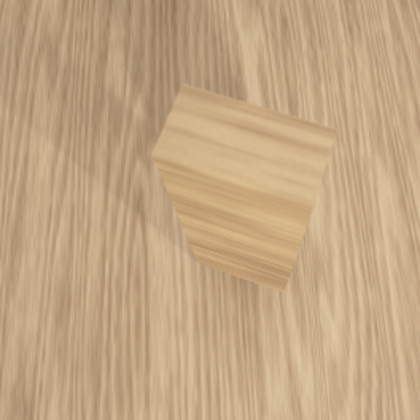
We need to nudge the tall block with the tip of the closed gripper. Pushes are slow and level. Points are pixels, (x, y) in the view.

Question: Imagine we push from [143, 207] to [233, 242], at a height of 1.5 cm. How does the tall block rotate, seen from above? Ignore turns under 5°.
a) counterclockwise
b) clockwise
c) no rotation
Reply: c
